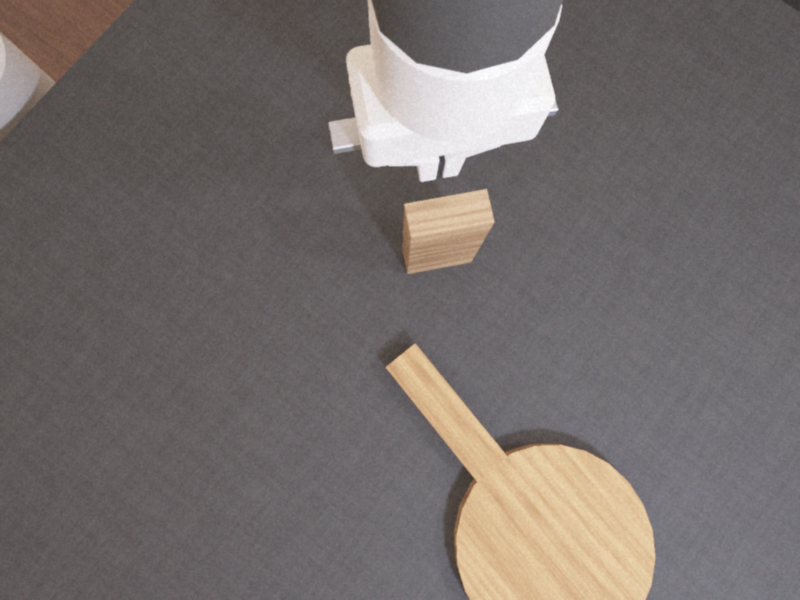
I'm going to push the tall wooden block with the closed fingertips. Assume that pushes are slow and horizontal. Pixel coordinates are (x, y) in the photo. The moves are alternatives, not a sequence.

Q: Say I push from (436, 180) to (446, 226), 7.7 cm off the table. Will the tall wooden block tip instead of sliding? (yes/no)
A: yes

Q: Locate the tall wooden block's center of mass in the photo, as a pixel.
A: (442, 237)

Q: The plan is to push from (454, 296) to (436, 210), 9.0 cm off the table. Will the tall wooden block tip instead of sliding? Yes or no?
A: Yes
